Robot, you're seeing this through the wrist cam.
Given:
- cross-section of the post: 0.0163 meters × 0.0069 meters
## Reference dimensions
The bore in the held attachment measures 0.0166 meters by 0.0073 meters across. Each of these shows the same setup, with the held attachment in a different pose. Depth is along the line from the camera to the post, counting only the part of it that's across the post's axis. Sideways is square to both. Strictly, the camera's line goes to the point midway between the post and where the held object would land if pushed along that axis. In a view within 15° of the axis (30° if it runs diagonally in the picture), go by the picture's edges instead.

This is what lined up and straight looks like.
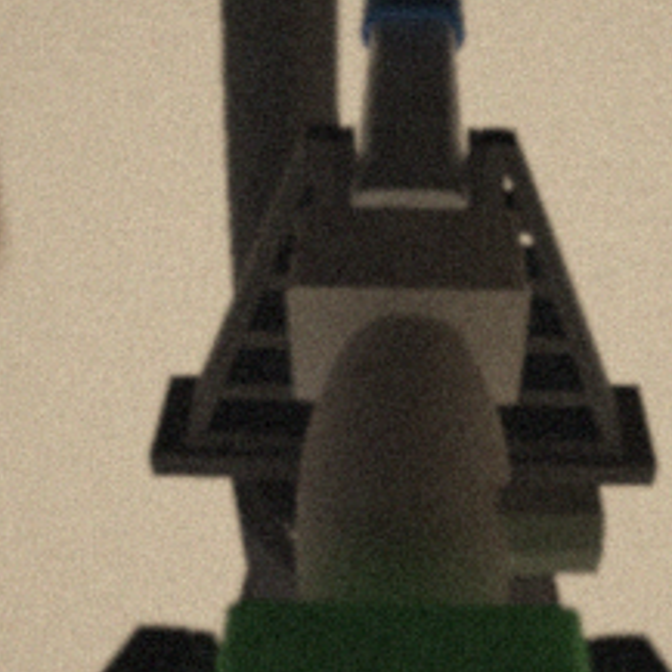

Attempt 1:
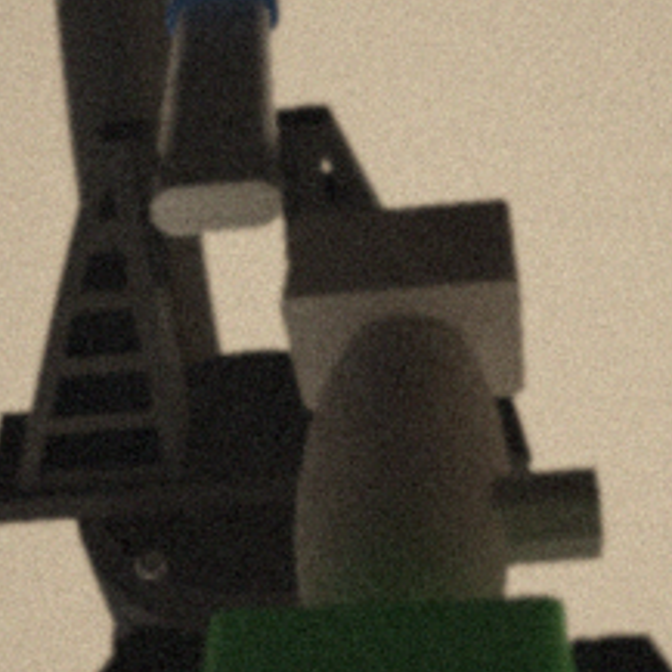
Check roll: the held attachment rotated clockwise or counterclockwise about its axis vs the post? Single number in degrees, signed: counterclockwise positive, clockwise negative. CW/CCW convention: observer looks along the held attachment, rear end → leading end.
8
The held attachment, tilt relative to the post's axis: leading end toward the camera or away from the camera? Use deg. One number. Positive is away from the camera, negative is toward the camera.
1
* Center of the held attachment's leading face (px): (408, 262)
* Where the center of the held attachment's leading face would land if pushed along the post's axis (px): (405, 251)

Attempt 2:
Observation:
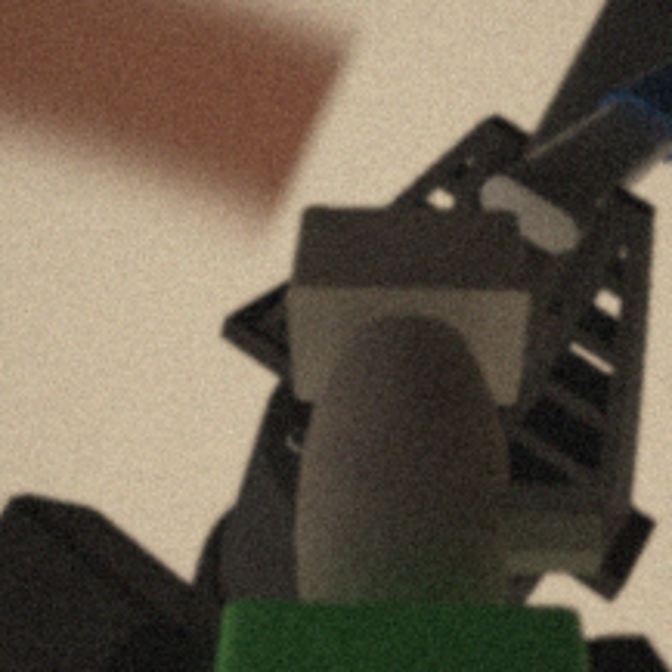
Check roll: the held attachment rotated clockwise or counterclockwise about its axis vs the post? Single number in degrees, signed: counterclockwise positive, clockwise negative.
17
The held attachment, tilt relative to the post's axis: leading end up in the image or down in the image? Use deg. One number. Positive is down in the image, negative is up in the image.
-14
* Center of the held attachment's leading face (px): (408, 262)
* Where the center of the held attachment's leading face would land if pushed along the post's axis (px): (498, 199)

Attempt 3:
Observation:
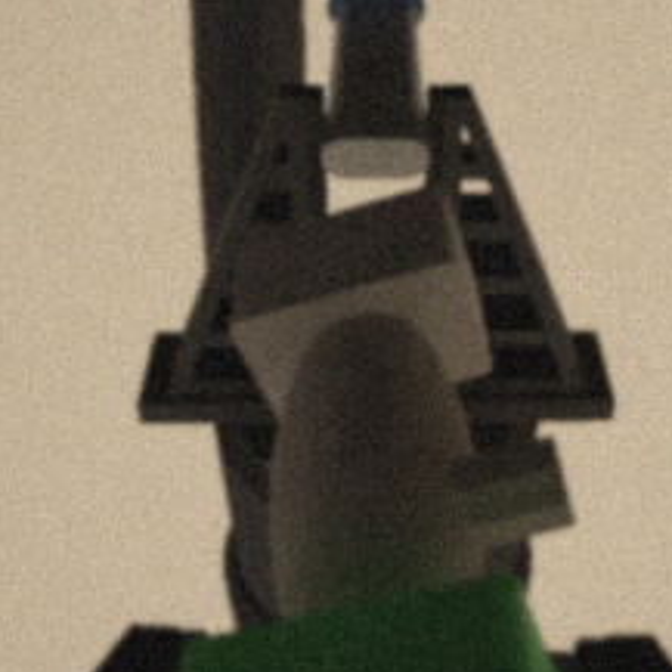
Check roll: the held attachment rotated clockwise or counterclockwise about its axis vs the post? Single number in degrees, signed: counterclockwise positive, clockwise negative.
18
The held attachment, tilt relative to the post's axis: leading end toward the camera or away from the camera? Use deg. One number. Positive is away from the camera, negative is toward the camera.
0
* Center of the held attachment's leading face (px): (358, 263)
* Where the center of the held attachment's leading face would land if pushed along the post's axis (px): (361, 157)

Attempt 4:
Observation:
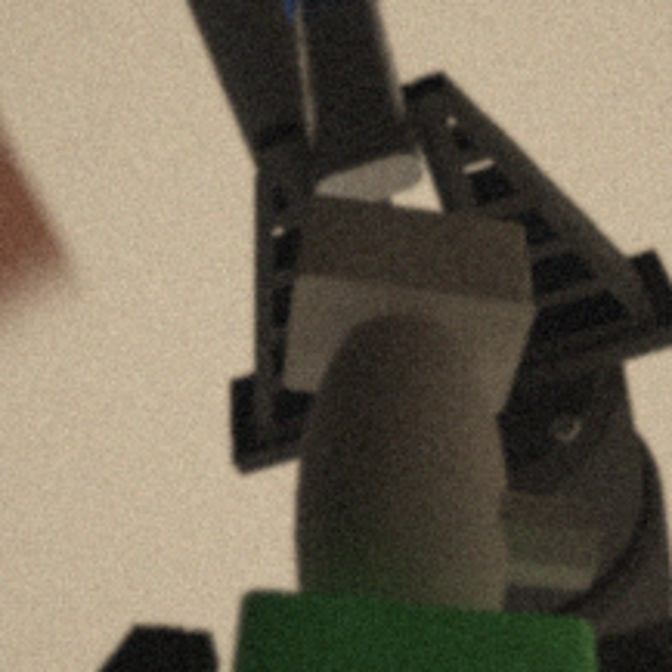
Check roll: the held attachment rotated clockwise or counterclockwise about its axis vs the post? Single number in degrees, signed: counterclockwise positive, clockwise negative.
-26
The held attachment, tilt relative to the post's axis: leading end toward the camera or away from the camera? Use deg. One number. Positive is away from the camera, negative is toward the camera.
7
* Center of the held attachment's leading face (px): (406, 262)
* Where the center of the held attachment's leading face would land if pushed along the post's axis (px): (386, 166)

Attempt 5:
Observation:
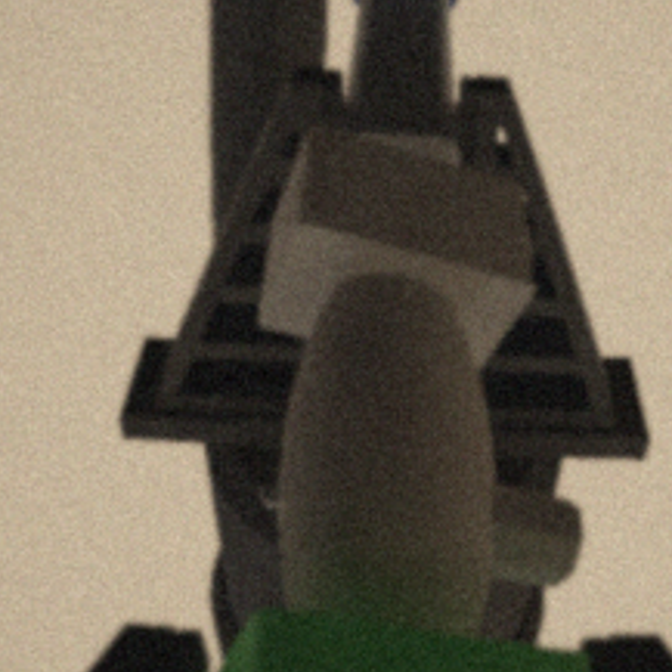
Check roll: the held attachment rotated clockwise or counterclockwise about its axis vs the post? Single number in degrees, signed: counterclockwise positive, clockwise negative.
-18
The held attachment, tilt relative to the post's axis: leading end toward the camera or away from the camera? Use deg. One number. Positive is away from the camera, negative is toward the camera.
-9
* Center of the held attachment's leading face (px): (396, 203)
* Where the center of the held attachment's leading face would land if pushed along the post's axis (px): (397, 157)

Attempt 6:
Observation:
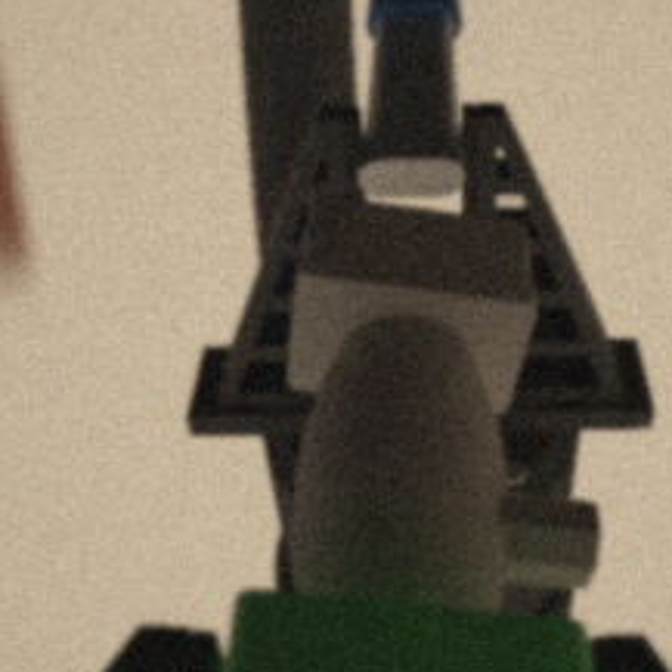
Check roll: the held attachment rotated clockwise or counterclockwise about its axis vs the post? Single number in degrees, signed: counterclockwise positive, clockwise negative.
-10
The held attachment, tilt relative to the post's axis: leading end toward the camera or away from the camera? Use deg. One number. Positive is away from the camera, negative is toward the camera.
0
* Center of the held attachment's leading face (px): (410, 262)
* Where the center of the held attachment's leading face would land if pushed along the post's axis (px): (412, 151)

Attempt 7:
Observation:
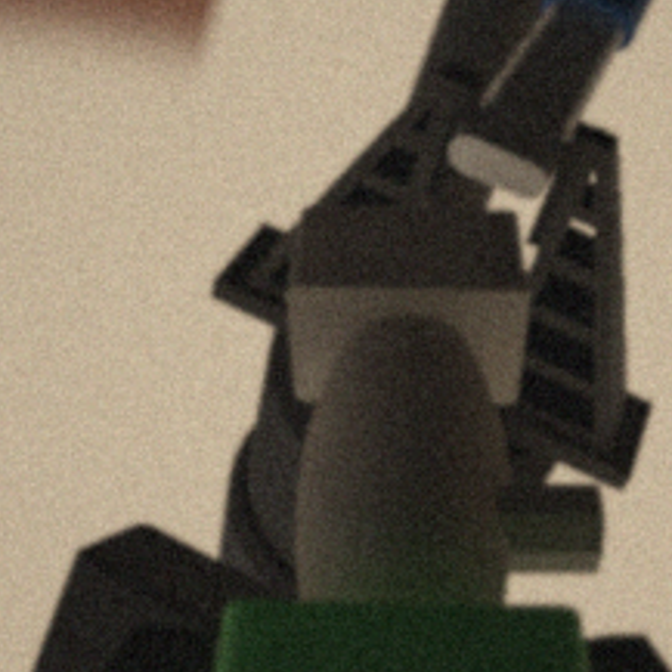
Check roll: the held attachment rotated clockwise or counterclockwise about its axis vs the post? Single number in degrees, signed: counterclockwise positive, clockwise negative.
13
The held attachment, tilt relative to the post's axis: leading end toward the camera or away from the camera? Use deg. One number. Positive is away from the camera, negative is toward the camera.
11
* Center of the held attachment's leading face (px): (408, 262)
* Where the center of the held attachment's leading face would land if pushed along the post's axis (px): (486, 143)
